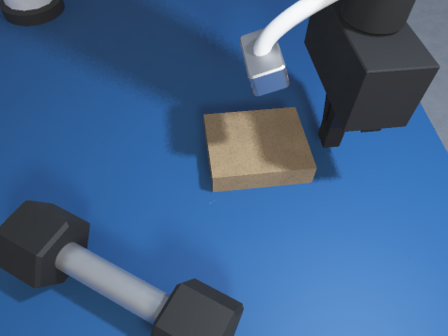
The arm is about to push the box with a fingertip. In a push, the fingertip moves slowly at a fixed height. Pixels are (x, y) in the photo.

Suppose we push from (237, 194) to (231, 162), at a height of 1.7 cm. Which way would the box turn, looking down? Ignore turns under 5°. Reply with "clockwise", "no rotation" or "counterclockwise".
clockwise
